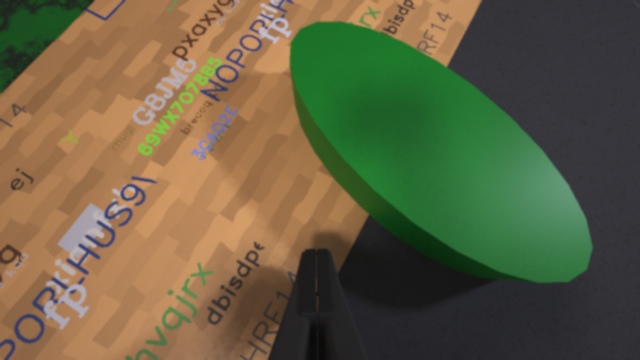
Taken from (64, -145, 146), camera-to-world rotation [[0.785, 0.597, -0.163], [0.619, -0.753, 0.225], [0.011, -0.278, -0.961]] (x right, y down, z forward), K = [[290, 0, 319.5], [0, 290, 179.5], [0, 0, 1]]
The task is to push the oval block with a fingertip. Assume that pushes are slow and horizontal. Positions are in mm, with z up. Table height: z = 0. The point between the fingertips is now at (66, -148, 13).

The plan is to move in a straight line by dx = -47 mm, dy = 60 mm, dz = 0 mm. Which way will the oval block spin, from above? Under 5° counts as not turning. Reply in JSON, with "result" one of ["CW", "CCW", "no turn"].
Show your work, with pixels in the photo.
The push goes from (316, 272) to (317, 116).
In the photo, it goes mostly up.
The center of mass is at (412, 151). Projected to the push's height, it's at (409, 154).
The push's line passes left of the center of mass.
Pushing up, left of the center of mass, turns it clockwise.
Answer: {"result": "CW"}
